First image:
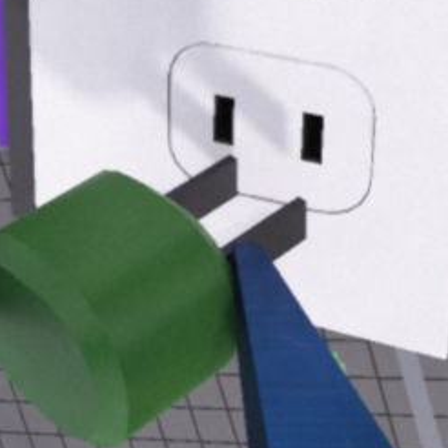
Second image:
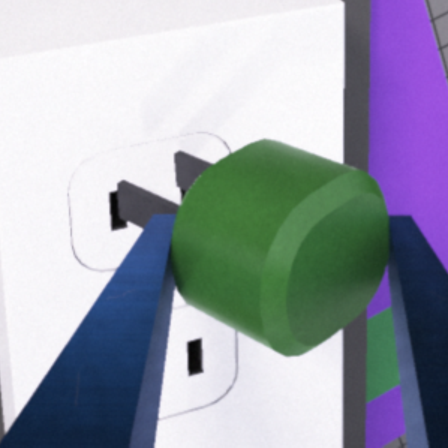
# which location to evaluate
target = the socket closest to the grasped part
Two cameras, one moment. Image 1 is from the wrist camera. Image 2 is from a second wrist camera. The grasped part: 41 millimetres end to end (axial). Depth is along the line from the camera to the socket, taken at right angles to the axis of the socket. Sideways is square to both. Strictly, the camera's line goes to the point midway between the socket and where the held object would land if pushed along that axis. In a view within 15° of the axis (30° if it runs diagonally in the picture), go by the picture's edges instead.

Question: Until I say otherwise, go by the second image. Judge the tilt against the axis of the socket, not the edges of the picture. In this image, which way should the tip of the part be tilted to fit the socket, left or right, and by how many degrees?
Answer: Right, 27 degrees
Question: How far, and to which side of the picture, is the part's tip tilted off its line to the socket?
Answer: 27° to the left
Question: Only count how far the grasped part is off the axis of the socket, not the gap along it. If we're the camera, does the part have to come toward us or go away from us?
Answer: away from us
